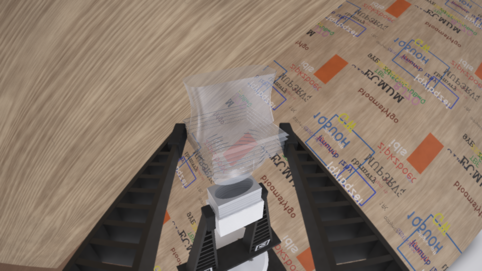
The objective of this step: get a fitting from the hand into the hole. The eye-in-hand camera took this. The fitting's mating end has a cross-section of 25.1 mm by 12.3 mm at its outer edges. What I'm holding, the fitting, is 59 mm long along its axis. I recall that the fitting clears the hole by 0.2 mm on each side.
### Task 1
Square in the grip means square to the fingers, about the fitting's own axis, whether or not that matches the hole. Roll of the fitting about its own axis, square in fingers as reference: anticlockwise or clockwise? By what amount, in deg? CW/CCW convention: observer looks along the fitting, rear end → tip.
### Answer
anticlockwise, 27°

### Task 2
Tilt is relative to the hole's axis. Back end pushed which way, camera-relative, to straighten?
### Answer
Toward the camera.

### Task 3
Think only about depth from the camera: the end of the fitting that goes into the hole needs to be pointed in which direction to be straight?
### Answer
Away from the camera

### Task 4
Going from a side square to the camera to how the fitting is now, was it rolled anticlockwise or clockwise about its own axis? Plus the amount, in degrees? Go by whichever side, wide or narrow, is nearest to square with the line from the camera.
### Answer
anticlockwise, 27°
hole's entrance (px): [234, 188]
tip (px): [233, 175]
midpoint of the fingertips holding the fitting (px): [232, 129]
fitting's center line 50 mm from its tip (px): [231, 92]
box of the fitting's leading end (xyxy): [214, 167, 252, 185]
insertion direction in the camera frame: [0.01, 0.79, 0.61]
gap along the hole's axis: 10.5 mm
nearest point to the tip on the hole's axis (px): [233, 175]
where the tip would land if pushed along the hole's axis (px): [234, 188]
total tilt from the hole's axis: 6°
